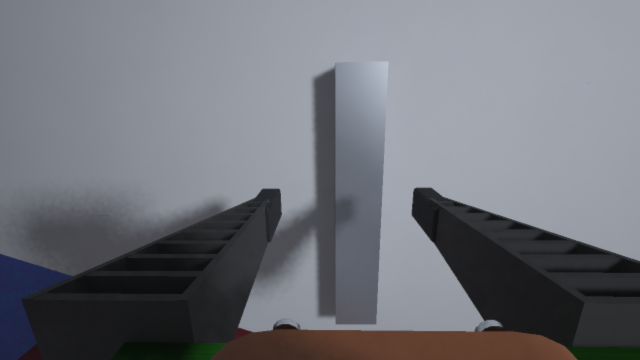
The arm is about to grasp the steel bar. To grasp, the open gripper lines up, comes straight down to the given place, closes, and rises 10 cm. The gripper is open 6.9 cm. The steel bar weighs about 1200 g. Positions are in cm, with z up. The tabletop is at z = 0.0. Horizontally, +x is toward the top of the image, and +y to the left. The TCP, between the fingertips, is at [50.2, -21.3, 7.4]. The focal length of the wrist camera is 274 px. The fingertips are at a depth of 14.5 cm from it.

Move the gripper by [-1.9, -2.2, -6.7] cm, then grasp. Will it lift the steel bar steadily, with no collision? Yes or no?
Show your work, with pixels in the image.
Open fingertips: [324, 196] and [412, 196]
Their height above the table: 0.8 cm
Way in: clear.
The fingers overlap it by 1.5 cm from their tips.
Width at the pads: 3.3 cm
Once gripped, the pads press on it head-on.
Weight: about 1200 g
Center of mass: [356, 205], 0.6 cm horizontally from the middle of where it's gripped
The pads can hold that.
Answer: Yes

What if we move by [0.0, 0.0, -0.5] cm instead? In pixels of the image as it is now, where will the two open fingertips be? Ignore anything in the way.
[282, 199] and [409, 199]

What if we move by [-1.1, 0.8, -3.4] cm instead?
[278, 200] and [383, 199]

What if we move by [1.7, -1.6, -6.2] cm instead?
[315, 151] and [410, 150]

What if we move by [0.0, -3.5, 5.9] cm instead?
[361, 266] and [581, 267]

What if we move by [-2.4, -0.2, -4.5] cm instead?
[295, 212] and [392, 212]

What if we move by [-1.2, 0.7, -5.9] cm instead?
[285, 191] and [378, 190]

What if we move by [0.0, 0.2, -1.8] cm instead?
[282, 191] and [398, 191]
